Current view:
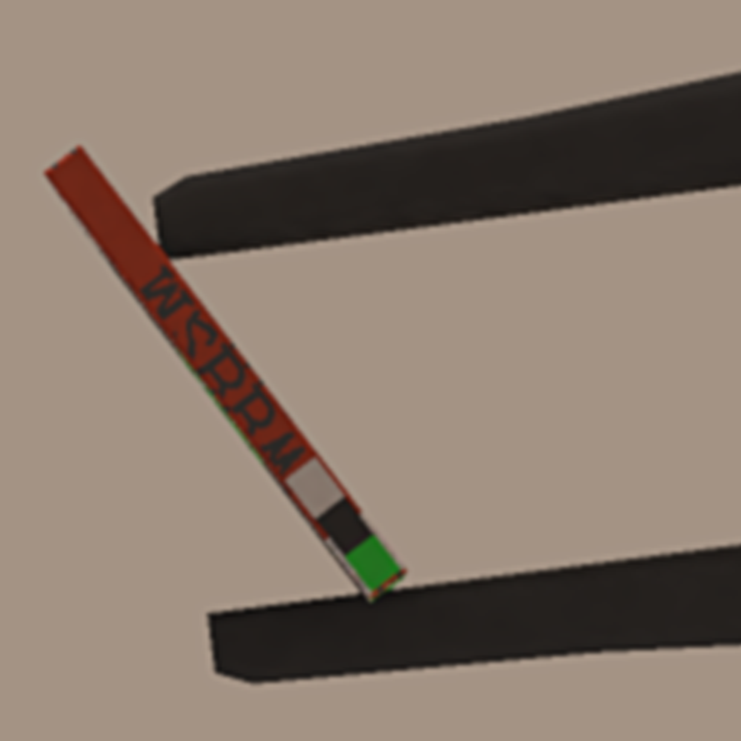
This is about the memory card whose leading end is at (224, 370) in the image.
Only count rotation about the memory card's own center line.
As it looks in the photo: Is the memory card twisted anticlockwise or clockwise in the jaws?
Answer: anticlockwise

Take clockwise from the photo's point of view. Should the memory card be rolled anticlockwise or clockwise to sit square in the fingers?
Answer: clockwise

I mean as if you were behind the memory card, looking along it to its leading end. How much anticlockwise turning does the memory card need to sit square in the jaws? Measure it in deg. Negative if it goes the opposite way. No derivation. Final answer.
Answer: 30

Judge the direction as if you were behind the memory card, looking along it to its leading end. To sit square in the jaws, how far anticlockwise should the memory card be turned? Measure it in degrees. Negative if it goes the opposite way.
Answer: 30
